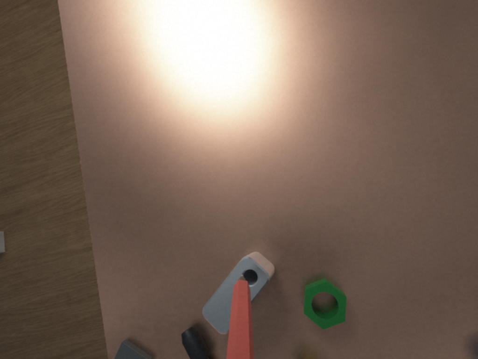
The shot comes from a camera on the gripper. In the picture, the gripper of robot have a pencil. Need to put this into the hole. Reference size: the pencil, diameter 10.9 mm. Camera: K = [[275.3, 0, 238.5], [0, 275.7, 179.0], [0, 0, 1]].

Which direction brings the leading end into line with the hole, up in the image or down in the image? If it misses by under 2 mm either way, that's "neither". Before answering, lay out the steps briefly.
Leading end at (242, 275), hole at (250, 277)
Gap along the axis ≈ 18.1 mm
Pushed straight in, it lands at (247, 271)
Its miss has a component of 5.9 px up in the image
Scale that way ≈ 1.34 px/mm
Offset = 5.9 / 1.34 = 4.4 mm
So: Down
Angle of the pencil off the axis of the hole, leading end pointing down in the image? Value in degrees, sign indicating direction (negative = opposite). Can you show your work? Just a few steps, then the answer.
Leading end at (242, 275)
50 mm back along its center line: (241, 307)
If it were straight, that would be at (222, 291)
The difference has a component of 16.0 px down in the image
At about 1.96 px/mm, that's 16.0 / 1.96 = 8.2 mm
Its tail end leans asin(8.2 / 50) = 9° that way, so its leading end points up in the image
So: -9
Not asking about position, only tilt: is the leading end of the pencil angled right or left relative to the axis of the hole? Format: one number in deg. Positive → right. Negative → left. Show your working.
Leading end at (242, 275)
50 mm back along its center line: (241, 307)
If it were straight, that would be at (222, 291)
The difference has a component of 18.3 px right
At about 1.8 px/mm, that's 18.3 / 1.8 = 10.2 mm
Its tail end leans asin(10.2 / 50) = 12° that way, so its leading end points left
So: -12
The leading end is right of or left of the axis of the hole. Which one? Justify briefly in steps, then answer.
Leading end at (242, 275), hole at (250, 277)
Gap along the axis ≈ 18.1 mm
Pushed straight in, it lands at (247, 271)
Its miss has a component of 2.9 px left
Scale that way ≈ 1.26 px/mm
Offset = 2.9 / 1.26 = 2.3 mm
So: Left
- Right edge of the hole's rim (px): (257, 277)
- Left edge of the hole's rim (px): (242, 277)
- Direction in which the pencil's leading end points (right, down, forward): [0.02, 0.00, 1.00]
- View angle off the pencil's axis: 19 degrees
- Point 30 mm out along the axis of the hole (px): (241, 285)
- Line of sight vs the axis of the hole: 15 degrees
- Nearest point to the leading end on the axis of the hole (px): (245, 282)
